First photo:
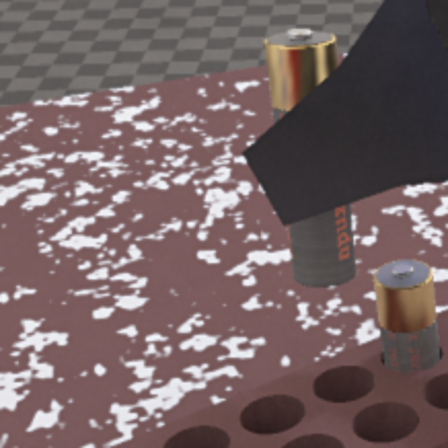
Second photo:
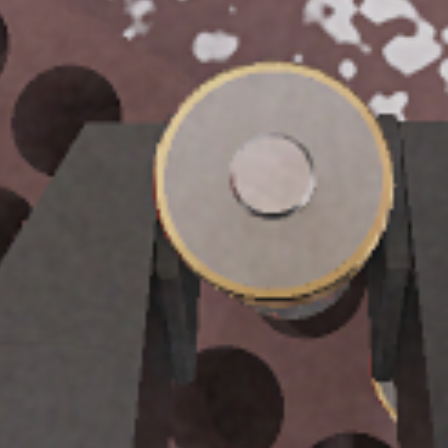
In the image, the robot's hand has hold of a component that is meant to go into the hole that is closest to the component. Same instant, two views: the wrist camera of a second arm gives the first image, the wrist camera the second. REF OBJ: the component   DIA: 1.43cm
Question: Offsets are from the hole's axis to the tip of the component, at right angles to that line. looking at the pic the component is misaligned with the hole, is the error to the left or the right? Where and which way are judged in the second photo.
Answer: to the right
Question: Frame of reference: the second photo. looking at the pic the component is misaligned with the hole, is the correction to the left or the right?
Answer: to the left
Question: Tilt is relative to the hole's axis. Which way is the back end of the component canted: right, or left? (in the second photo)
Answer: It's canted right.
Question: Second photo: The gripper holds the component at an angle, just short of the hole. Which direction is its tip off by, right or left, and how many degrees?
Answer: Left, 6 degrees
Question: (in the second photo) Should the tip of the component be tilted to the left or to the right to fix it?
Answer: The tip should be tilted to the right.
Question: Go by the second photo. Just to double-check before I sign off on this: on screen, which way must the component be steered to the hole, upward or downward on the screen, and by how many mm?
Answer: Downward, 1.3 mm
